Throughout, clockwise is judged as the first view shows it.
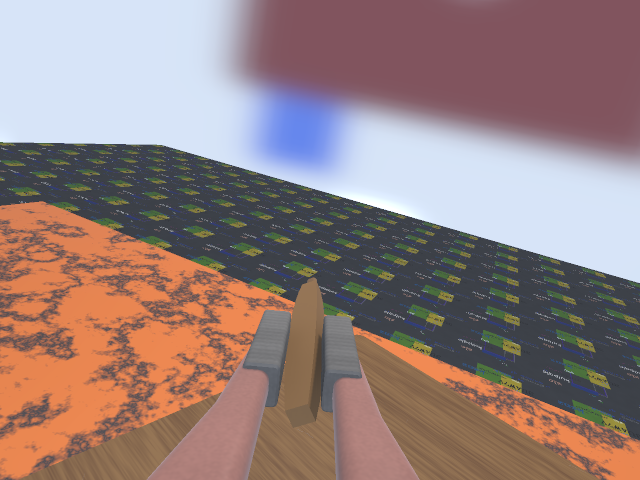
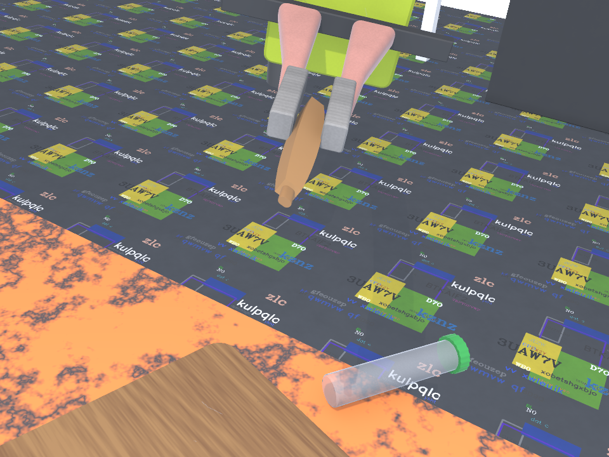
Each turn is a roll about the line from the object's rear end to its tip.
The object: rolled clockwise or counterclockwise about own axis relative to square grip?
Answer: Counterclockwise
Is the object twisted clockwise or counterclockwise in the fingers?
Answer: Counterclockwise
